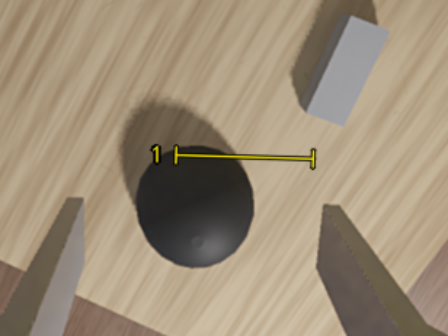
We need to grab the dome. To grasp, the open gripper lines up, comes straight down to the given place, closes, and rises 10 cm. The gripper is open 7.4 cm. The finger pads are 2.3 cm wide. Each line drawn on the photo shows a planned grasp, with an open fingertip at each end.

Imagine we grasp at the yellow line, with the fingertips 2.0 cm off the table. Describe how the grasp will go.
A finger catches its edge, and pushes it aside.
